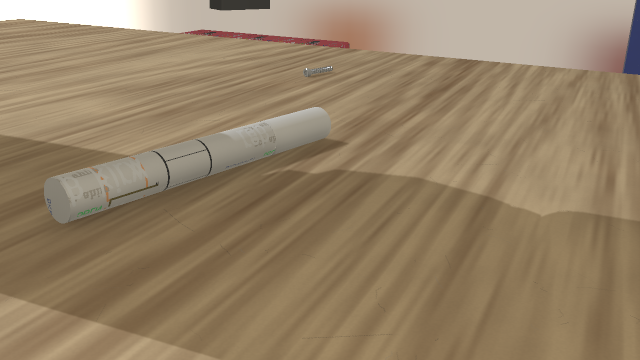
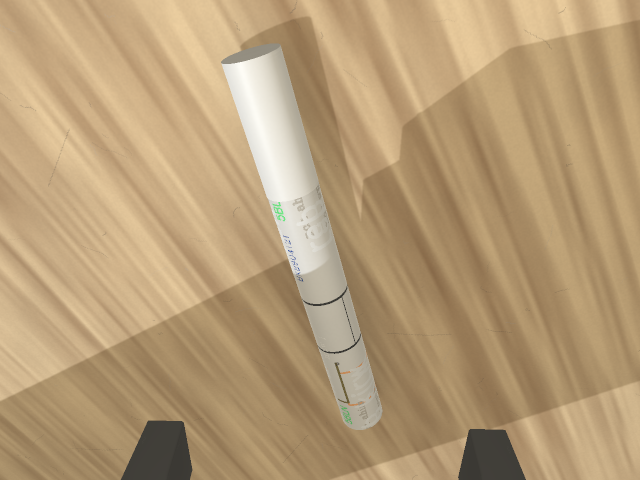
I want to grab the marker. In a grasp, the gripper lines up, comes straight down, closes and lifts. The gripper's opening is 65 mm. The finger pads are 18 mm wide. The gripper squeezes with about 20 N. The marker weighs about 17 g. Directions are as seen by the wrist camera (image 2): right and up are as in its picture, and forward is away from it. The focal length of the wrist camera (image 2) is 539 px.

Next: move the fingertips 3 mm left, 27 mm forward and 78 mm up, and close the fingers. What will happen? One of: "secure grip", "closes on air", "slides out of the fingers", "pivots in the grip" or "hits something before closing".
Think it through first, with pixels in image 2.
Open fingertips: (201, 140) and (428, 144)
Their height above the table: 7 mm
Way in: clear.
The fingers overlap it by 9 mm from their tips.
Width at the pads: 19 mm
Once gripped, the pads press on it head-on.
Weight: about 17 g
Center of mass: (317, 268), 44 mm horizontally from the middle of where it's gripped
The pads can hold that.
Answer: secure grip

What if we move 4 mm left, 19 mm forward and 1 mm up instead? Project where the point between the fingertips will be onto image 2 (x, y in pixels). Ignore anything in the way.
(310, 421)

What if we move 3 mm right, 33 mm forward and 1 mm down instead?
(333, 410)

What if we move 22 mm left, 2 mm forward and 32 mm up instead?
(234, 315)
